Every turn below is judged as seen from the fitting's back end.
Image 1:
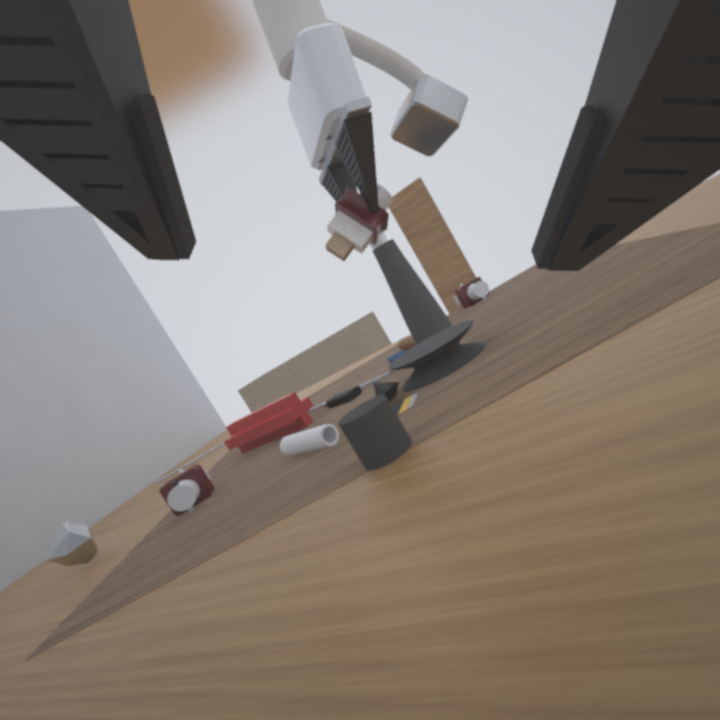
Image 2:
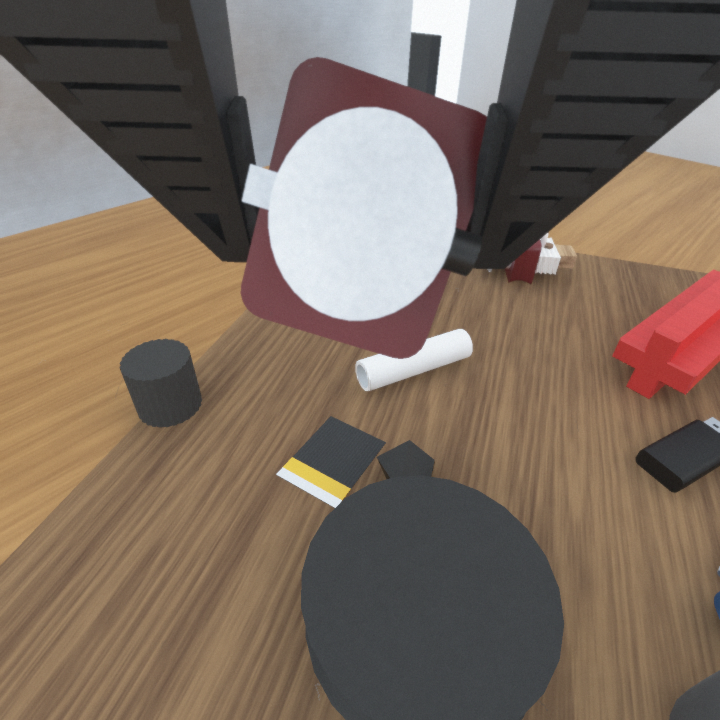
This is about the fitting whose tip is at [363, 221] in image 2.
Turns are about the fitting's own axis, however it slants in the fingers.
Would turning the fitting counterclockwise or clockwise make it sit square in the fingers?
Counterclockwise

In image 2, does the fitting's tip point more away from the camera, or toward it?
Away

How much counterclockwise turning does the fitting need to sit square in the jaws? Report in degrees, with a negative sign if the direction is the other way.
16
